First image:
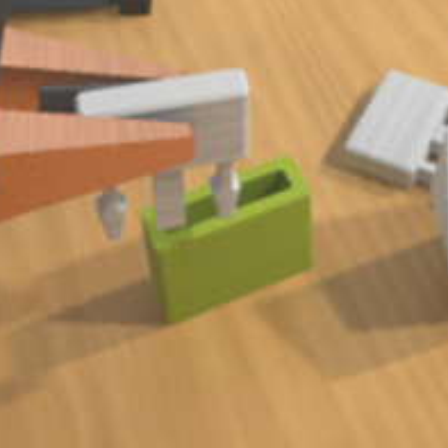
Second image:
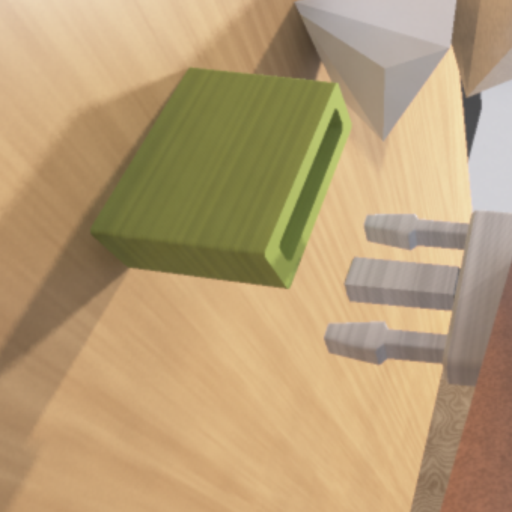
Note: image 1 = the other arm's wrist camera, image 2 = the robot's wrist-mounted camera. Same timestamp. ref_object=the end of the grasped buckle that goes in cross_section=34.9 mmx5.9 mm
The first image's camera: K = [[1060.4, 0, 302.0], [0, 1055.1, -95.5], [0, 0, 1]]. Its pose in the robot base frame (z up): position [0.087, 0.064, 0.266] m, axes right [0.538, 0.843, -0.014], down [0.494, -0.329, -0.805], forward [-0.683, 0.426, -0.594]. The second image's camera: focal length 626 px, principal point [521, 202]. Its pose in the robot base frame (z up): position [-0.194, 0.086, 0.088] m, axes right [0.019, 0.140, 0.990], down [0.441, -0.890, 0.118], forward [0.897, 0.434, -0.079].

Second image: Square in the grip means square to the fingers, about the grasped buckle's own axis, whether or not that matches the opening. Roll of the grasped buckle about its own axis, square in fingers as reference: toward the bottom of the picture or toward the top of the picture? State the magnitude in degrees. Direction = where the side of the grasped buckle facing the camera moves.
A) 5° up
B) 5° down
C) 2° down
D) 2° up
B
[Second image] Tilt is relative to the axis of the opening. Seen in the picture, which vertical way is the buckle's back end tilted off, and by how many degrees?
Up, 2°
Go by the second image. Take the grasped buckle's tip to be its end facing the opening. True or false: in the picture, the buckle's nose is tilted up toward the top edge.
False
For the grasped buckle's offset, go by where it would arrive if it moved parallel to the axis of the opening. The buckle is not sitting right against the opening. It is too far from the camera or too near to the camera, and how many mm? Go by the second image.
Too near to the camera, by 1.7 mm.
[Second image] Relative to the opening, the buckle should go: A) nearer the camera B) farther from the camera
B
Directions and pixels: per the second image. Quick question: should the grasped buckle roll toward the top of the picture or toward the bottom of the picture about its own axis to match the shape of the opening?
Down
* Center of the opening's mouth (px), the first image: [226, 200]
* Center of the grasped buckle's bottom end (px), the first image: [169, 219]
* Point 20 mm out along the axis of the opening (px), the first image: [221, 151]
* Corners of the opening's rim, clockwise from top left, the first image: [157, 214], [282, 167], [293, 187], [166, 235]
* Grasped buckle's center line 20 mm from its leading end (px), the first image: [166, 167]
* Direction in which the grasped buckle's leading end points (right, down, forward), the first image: [-0.04, 0.81, 0.59]
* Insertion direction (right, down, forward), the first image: [0.01, 0.80, 0.59]
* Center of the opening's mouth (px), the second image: [314, 181]
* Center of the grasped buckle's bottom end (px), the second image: [349, 278]
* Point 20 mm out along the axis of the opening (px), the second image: [406, 192]
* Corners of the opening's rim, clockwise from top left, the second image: [336, 105], [344, 127], [289, 265], [277, 247]
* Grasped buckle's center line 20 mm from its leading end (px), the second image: [446, 287]
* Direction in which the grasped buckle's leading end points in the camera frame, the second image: [-1.00, -0.09, 0.04]
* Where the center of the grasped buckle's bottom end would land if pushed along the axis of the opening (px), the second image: [296, 272]
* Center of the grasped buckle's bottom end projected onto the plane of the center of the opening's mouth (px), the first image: [173, 246]
